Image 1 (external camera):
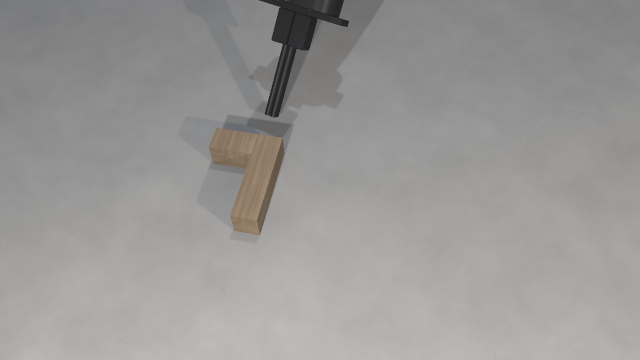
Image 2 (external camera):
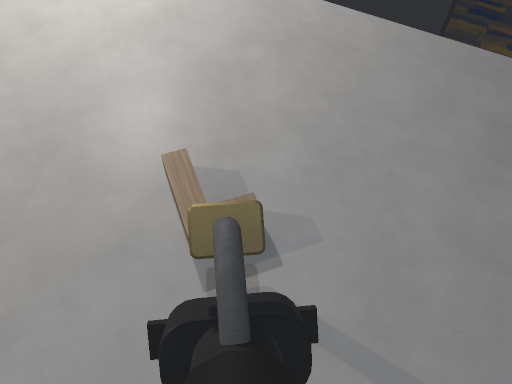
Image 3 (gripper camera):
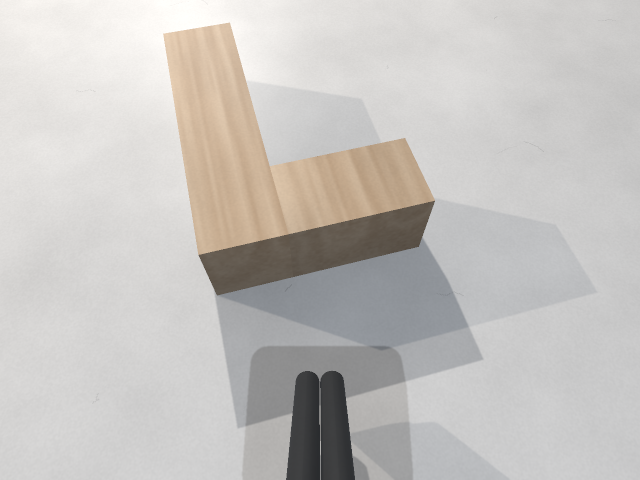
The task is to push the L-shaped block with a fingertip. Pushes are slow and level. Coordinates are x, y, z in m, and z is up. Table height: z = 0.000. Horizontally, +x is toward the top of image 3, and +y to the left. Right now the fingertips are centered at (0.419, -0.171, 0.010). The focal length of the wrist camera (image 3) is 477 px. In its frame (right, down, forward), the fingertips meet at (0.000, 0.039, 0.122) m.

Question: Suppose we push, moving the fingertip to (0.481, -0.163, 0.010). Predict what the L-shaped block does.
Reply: It slides, and turns counterclockwise by about 5° (seen from above).
